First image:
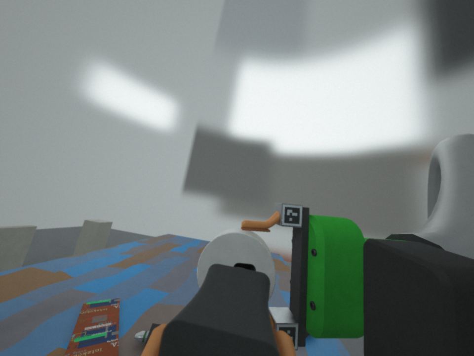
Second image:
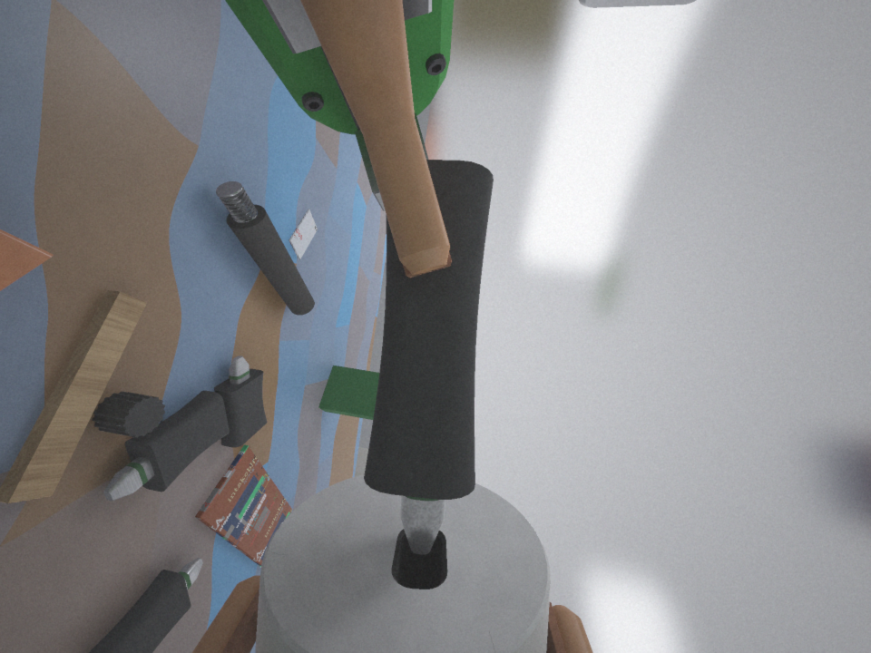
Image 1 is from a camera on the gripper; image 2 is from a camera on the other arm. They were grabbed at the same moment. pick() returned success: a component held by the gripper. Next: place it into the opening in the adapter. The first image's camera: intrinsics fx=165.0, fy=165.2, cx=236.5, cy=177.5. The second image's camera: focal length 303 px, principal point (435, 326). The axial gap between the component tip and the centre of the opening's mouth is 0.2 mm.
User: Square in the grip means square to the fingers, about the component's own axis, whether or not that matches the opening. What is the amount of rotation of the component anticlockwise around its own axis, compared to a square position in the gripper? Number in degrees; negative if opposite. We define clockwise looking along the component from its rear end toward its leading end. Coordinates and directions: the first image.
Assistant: -5
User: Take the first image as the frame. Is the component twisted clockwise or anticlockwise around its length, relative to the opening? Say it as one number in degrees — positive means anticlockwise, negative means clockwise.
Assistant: -4
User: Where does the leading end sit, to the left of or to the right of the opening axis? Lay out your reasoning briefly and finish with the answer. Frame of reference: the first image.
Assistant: Leading end at (240, 270), opening at (244, 270)
Gap along the axis ≈ 0.2 mm
Pushed straight in, it lands at (240, 270)
Its miss has a component of 3.6 px to the left
Scale that way ≈ 1.52 px/mm
Offset = 3.6 / 1.52 = 2.4 mm
=> left
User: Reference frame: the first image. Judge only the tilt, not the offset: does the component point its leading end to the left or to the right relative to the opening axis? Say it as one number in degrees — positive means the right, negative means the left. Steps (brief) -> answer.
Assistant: Leading end at (240, 270)
50 mm back along its center line: (226, 326)
If it were straight, that would be at (229, 326)
The difference has a component of 3.4 px to the left
At about 2.75 px/mm, that's 3.4 / 2.75 = 1.2 mm
Its rear end leans asin(1.2 / 50) = 1° that way, so its leading end points to the right
=> +1
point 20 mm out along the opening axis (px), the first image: (242, 286)
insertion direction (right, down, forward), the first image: [0.10, 0.14, 0.98]
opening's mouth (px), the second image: (420, 553)
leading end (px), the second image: (421, 542)
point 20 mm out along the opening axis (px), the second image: (427, 444)
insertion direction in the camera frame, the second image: [-0.06, 1.00, 0.00]
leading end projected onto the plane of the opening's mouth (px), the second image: (421, 543)
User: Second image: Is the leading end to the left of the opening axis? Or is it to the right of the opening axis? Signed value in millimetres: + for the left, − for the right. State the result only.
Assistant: -0.1
